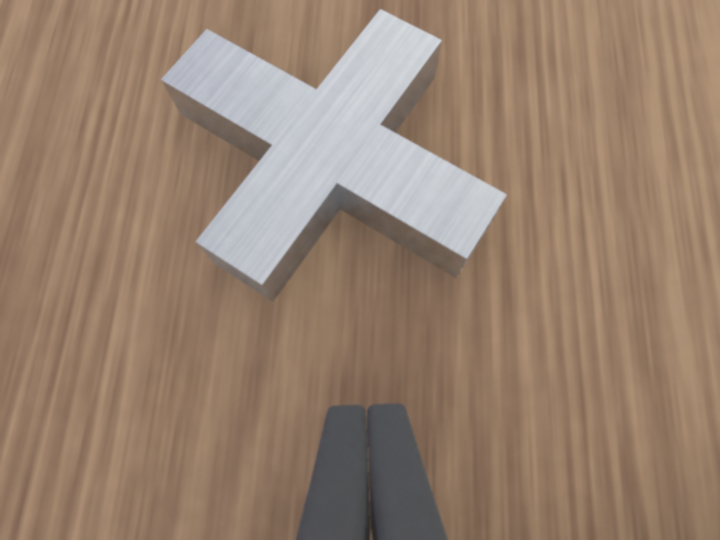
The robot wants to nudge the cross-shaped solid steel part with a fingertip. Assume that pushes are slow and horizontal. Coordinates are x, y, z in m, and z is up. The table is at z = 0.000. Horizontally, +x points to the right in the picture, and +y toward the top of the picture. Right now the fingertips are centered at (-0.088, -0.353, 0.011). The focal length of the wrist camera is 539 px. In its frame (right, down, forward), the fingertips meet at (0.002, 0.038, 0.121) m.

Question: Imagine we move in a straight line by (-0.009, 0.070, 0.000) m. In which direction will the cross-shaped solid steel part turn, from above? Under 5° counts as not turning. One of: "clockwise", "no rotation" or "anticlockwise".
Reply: no rotation
